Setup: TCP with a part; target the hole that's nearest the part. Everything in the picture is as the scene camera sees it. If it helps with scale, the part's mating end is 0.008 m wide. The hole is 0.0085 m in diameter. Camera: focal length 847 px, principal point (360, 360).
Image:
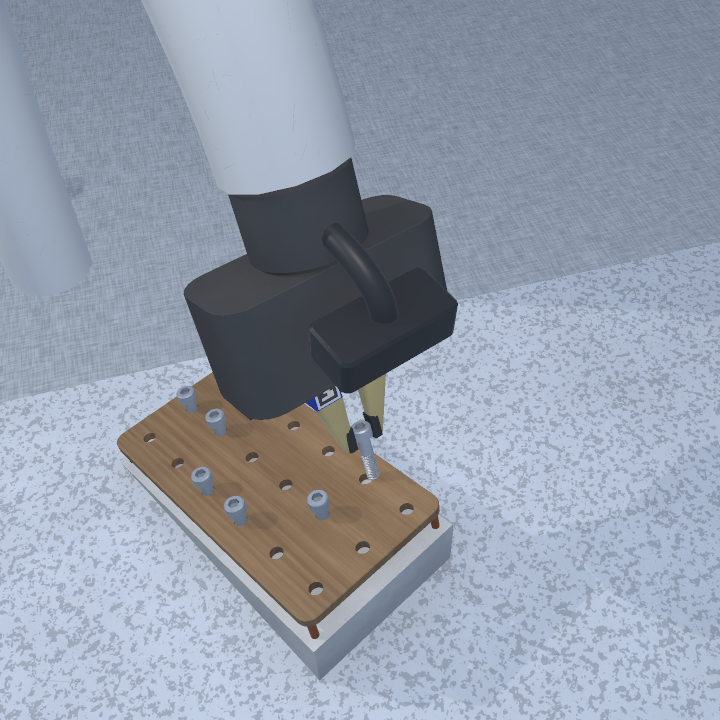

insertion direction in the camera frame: [0.16, 0.73, 0.66]

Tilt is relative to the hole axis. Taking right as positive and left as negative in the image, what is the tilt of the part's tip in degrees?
1.7°

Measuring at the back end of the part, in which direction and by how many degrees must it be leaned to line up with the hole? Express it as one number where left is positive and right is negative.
-1.7°
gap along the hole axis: 2.1 mm

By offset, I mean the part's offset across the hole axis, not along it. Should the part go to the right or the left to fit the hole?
It should go to the left.
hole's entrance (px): (365, 478)
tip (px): (373, 475)
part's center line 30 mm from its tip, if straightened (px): (365, 442)

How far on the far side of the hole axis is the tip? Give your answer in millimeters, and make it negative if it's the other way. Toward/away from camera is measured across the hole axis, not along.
-1.0
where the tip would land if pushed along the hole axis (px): (374, 477)
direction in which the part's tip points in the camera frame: [0.22, 0.83, 0.51]
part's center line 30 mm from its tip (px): (362, 437)

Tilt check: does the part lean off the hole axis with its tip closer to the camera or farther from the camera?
closer

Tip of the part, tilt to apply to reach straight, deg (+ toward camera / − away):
-10.5°
